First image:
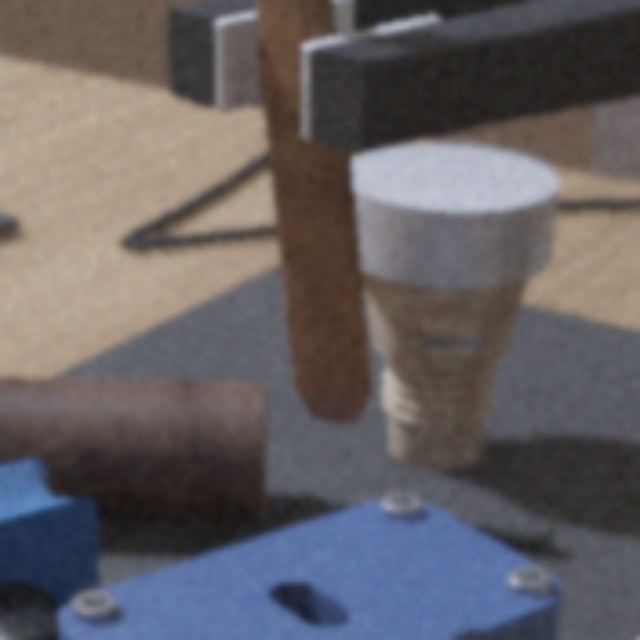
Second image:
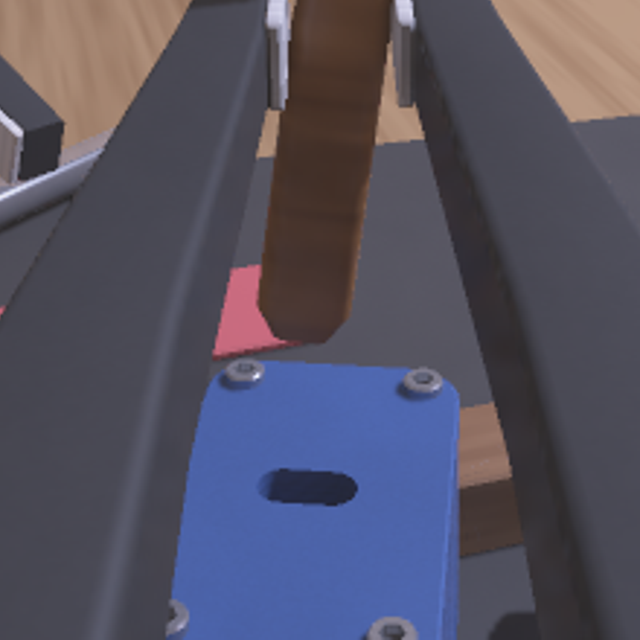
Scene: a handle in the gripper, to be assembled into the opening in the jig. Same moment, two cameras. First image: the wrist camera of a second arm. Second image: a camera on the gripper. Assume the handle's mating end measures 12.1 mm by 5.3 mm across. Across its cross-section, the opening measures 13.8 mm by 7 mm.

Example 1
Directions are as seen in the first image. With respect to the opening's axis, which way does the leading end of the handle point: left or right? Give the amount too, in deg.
7° right
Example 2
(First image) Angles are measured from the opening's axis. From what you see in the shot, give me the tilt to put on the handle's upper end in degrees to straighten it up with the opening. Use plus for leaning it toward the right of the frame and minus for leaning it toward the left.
7°
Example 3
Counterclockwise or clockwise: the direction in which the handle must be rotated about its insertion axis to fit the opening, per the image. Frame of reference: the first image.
clockwise
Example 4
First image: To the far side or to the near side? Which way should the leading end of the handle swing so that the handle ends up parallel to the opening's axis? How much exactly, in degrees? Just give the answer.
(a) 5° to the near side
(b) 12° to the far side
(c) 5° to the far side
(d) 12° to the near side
c
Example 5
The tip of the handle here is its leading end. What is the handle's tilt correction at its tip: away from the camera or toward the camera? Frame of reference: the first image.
The tip needs 5° away from the camera.
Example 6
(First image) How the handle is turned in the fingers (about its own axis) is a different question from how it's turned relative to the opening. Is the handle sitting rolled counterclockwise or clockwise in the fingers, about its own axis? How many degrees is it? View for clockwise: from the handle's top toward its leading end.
0°
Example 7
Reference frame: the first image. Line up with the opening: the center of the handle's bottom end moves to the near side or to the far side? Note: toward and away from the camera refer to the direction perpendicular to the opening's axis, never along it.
near side
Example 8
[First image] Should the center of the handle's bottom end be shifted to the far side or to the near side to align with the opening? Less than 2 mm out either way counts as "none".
near side
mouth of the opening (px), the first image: [309, 604]
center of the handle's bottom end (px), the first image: [335, 418]
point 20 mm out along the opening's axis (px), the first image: [311, 467]
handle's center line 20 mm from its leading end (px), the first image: [320, 262]
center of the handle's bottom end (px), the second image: [300, 335]
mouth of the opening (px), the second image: [306, 486]
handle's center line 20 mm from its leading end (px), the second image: [318, 193]
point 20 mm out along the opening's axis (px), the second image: [302, 358]
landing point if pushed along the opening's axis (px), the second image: [305, 505]
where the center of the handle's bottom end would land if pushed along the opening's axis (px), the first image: [330, 595]
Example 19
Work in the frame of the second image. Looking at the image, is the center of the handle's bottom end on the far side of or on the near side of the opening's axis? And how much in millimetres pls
3.9 mm to the near side
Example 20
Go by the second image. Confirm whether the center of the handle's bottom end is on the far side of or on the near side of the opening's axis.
near side
